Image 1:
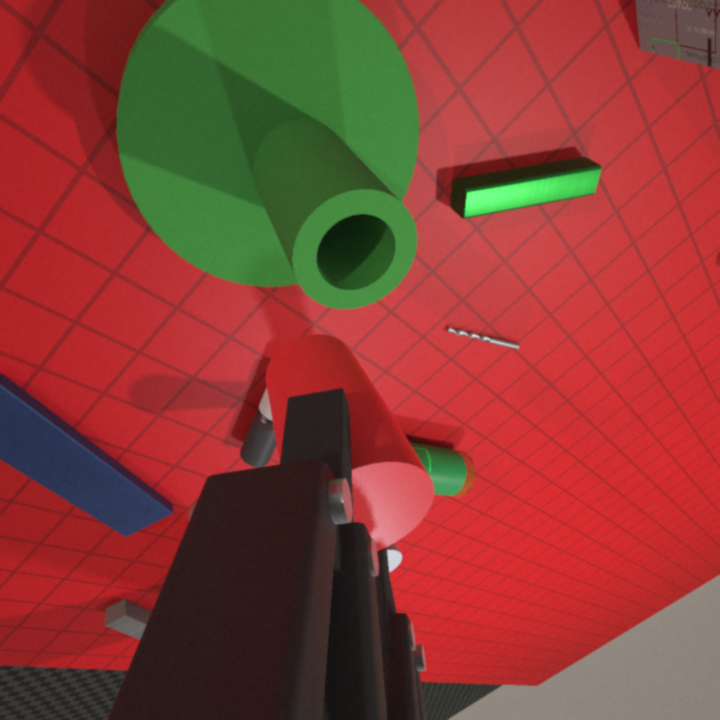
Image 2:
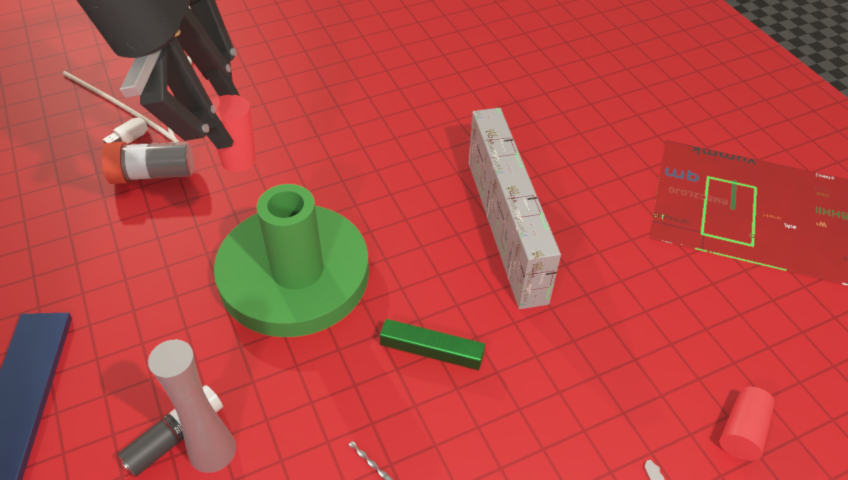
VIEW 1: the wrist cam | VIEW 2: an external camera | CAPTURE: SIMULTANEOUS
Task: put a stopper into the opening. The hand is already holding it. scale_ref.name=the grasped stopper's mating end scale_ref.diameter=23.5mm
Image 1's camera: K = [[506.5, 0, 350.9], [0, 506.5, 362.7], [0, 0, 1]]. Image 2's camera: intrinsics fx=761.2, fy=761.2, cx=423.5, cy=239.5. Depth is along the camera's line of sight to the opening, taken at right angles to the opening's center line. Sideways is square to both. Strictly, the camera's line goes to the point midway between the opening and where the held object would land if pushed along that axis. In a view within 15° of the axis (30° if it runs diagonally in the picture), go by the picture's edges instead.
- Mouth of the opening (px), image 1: [356, 253]
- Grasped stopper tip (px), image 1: [311, 372]
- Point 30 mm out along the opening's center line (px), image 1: [394, 311]
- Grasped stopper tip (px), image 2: [238, 160]
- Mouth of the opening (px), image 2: [285, 204]
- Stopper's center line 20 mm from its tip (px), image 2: [233, 135]
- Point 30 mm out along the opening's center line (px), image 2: [279, 171]
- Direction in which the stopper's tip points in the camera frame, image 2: [-0.02, 0.68, 0.73]
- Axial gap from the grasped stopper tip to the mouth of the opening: 38.1 mm
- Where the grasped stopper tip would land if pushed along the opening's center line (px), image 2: [248, 203]
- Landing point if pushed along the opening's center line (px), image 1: [278, 287]

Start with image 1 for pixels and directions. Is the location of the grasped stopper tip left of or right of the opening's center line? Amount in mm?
24.3 mm left

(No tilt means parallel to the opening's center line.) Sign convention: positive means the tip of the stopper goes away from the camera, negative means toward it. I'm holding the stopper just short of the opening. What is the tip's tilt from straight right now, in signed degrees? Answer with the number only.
3
